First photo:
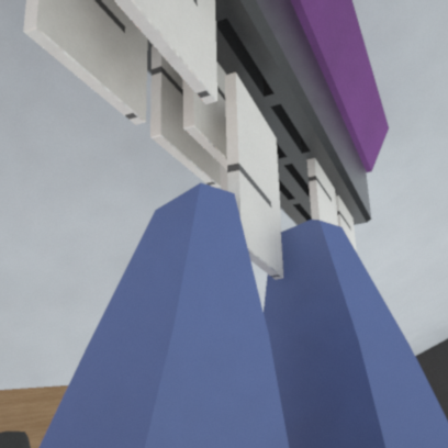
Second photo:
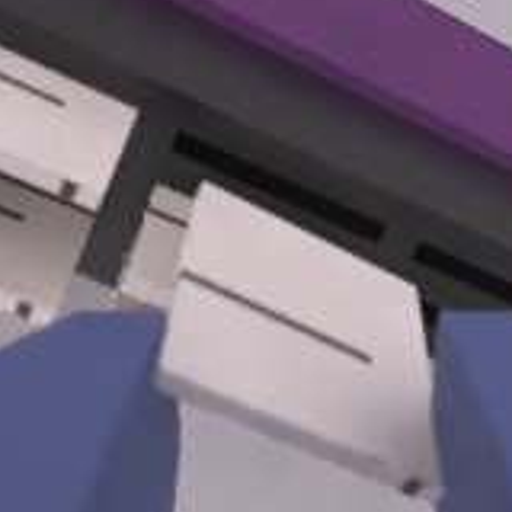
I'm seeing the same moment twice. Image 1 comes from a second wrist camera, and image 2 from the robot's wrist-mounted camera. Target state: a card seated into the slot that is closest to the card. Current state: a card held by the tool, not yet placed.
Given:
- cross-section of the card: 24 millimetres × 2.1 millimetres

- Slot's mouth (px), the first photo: [247, 61]
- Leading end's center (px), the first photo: [253, 109]
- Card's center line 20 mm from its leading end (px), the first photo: [257, 202]
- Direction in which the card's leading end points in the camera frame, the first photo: [-0.03, -0.96, 0.29]
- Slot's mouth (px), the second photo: [281, 189]
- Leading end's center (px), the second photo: [308, 243]
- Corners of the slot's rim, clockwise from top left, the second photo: [177, 129], [388, 225], [377, 244], [168, 150]
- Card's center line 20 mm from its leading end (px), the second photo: [306, 352]
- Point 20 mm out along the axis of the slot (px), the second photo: [276, 281]
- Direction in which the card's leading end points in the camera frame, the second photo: [-0.03, -0.57, 0.82]
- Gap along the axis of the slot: 8.3 mm
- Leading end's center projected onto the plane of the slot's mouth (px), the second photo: [309, 207]
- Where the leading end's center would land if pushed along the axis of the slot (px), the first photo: [251, 73]

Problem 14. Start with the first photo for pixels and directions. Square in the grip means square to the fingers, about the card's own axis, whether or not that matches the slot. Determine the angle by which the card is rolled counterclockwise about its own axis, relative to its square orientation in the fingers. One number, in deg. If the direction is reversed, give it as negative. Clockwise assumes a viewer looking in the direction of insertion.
-28

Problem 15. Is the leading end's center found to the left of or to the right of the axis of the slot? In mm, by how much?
0.6 mm right

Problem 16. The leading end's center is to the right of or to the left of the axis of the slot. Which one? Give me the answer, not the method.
Right

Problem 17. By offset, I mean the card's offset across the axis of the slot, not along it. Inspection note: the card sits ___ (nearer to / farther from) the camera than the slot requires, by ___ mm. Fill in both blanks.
Farther from, 3.5 mm

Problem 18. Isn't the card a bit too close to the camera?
No

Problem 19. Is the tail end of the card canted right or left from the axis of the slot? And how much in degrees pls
0 degrees

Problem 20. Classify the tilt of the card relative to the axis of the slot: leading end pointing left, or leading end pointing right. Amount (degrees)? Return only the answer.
0 degrees

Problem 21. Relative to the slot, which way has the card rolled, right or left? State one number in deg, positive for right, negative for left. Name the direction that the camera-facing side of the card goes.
3

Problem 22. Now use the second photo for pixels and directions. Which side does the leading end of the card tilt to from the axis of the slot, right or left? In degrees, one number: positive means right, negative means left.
0
